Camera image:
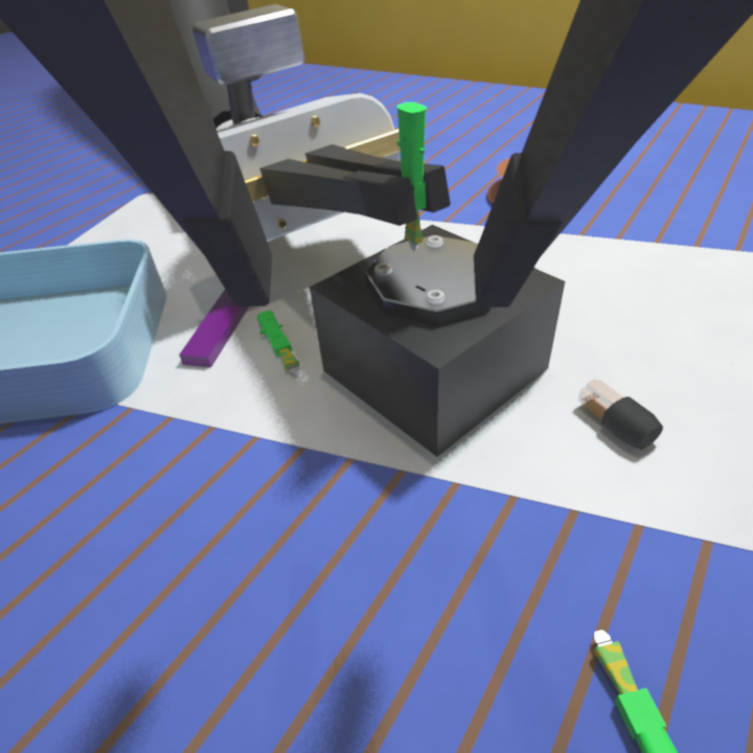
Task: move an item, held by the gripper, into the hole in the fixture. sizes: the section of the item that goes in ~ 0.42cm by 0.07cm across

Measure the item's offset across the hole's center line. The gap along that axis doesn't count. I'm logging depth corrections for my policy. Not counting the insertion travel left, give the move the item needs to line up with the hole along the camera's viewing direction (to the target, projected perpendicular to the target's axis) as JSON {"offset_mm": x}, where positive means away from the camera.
{"offset_mm": -2}

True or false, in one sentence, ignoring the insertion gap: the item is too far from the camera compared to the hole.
True, it is too far from the camera.

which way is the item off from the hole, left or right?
left

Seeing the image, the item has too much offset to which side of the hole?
The left

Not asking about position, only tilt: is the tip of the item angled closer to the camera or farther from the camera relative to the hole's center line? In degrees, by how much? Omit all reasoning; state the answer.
farther, 1.2°

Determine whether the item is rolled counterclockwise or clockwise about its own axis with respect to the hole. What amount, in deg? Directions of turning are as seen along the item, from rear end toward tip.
Can't tell exactly from this view: somewhere between 41.0° clockwise and 0.0°. I'd look again from closer, or from another side.

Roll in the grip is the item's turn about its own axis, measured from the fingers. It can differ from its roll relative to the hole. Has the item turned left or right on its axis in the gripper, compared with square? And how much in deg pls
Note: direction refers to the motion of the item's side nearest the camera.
Can't tell exactly from this view: somewhere between 23.0° left and 18.0° right. A closer look or another angle would help.
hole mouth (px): (420, 288)
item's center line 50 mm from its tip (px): (411, 111)
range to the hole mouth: 22.2 cm
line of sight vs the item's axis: 59.3°

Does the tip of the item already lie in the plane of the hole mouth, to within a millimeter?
no
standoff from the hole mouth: 16 mm
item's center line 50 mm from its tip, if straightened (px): (410, 110)
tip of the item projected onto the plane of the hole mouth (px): (414, 285)
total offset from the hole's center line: 3 mm
